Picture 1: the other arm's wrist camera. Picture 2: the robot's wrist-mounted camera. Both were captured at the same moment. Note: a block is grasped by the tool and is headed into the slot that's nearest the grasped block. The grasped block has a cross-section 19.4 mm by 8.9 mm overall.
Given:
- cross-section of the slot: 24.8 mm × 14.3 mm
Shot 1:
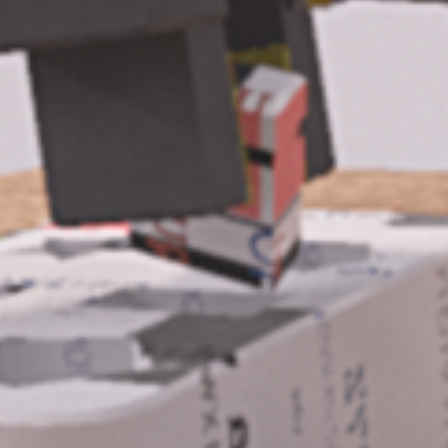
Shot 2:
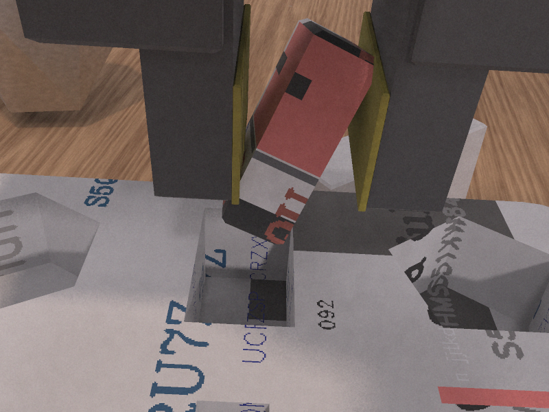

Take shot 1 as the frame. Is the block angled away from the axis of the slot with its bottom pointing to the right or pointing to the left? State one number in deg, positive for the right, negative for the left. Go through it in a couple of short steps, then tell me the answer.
Bottom at [214, 256]
10 mm back along its center line: [214, 191]
If it were straight, that would be at [209, 177]
The difference has a component of 3.7 px to the right
At about 8.1 px/mm, that's 3.7 / 8.1 = 0.5 mm
Its top leans asin(0.5 / 10) = 3° that way, so its bottom points to the left
Answer: -3

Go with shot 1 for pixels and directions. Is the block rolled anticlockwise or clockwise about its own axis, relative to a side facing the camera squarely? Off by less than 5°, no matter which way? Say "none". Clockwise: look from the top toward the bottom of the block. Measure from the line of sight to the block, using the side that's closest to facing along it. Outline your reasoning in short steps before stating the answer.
Across its bottom, its midline runs from [150, 238] to [279, 276]
Square to the camera, that would run from [143, 255] to [285, 258]
So it's rolled about 25° clockwise
Answer: Clockwise

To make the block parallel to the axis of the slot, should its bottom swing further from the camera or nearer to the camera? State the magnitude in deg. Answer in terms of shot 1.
28° nearer

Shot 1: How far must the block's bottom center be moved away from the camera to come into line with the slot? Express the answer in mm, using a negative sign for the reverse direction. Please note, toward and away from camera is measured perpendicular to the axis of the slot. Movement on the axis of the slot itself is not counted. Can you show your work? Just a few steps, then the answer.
Shot 1: bottom at [214, 256], slot at [182, 300]
Shot 2: bottom at [248, 208], slot at [244, 260]
Let g be the gap along the axis, d the offset away from shot 1's camera, and s the offset to the right in shot 1
s ≈ 4.3 mm
In shot 1 it looks 5.2 mm out along the axis: 0.98 g + 0.19 d = 5.2
In shot 2 it looks 0.3 mm across the axis (right is positive): -0.91 d - 0.42 s = 0.3
Solving: g = 5.8 mm, d = -2.3 mm
Answer: 2.3
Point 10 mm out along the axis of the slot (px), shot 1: [178, 222]
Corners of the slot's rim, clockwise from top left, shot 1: [70, 306], [123, 286], [295, 294], [248, 316]
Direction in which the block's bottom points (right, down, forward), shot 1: [0.05, 0.87, 0.48]
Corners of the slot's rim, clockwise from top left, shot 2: [204, 207], [292, 212], [295, 327], [183, 321]
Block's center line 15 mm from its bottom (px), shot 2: [296, 117]
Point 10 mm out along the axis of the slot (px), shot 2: [246, 204]
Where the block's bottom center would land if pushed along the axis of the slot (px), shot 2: [247, 239]
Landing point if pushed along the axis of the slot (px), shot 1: [216, 302]

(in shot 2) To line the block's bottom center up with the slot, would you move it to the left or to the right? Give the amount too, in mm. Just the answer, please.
0.3 mm left

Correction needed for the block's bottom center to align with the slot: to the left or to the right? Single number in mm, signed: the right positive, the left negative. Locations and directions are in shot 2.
-0.3
